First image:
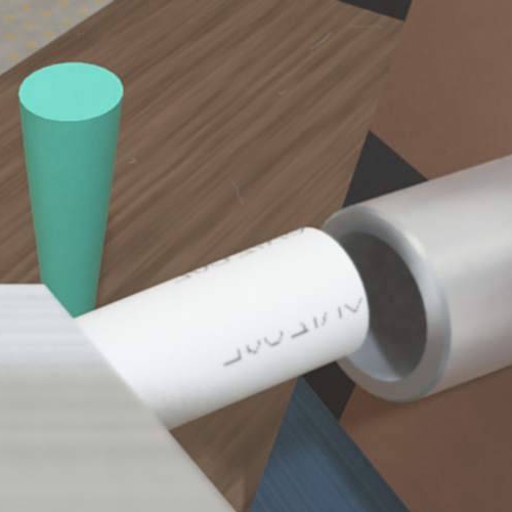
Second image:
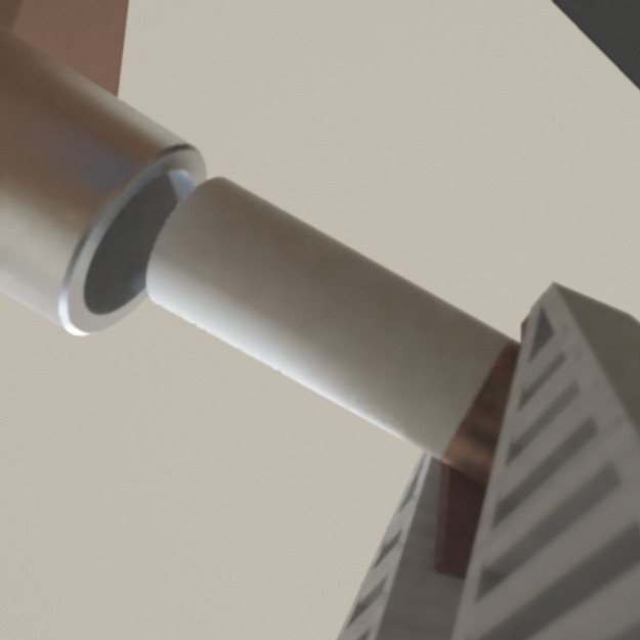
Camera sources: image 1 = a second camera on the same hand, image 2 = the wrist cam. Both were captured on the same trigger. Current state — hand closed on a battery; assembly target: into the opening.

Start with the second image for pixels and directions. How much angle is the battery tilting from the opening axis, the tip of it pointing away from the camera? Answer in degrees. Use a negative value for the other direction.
4

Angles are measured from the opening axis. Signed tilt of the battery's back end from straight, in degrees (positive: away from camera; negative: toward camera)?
-4°

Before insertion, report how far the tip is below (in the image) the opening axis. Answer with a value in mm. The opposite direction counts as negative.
-3

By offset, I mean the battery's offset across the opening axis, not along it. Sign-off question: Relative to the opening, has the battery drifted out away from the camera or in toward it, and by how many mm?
Out away from the camera, 3 mm

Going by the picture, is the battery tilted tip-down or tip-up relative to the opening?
tip-down

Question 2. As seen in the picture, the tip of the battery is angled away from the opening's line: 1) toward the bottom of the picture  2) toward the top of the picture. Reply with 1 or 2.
1

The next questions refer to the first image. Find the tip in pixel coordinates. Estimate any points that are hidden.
(326, 290)

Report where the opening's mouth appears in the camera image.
(369, 307)

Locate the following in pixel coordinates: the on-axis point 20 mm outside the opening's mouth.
(198, 366)

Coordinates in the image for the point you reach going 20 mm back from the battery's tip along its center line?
(157, 359)

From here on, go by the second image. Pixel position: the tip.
(189, 239)

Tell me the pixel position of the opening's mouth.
(142, 243)

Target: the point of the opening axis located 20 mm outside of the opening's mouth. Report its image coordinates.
(322, 353)

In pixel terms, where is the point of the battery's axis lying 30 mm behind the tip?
(452, 385)

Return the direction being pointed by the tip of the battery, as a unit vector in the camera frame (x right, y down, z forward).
[-0.87, -0.49, -0.03]

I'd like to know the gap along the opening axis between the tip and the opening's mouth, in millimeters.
3 mm

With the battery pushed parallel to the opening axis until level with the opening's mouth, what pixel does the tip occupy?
(166, 225)

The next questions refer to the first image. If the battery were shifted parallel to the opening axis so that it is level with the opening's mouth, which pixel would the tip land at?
(347, 283)

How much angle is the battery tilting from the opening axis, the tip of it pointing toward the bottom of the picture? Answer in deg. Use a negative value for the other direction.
-3

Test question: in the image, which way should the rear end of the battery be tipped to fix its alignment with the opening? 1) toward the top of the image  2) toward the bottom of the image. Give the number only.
1
